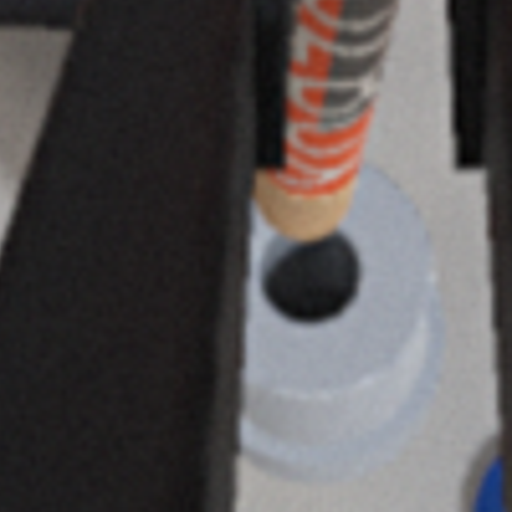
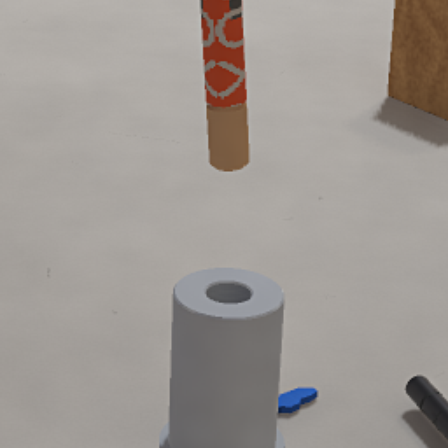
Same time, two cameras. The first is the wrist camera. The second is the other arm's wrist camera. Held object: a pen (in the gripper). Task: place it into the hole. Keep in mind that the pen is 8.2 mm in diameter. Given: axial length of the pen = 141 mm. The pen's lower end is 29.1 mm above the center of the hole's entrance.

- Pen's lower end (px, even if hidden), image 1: [302, 194]

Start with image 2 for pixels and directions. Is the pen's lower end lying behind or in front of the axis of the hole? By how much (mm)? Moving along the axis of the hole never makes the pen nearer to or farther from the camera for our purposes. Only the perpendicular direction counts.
0.6 mm in front
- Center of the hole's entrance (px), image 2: [228, 292]
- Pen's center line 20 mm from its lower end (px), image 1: [314, 125]
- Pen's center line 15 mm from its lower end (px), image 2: [226, 96]
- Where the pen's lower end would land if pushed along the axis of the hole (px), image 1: [309, 259]
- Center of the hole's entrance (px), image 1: [309, 271]
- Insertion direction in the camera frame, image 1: [0.00, 0.35, 0.94]

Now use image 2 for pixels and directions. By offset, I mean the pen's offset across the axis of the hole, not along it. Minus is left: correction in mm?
1.0 mm

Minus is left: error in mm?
-1.0 mm
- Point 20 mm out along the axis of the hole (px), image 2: [232, 205]
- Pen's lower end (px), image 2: [229, 165]
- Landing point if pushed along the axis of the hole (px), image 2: [224, 293]
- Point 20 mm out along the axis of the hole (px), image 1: [304, 229]
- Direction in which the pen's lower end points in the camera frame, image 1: [-0.07, 0.40, 0.91]

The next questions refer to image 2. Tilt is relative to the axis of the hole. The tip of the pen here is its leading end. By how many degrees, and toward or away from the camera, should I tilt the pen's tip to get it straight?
2 degrees, away from the camera.

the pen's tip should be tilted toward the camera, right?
no

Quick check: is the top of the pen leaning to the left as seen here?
Yes.

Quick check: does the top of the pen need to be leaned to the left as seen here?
No.
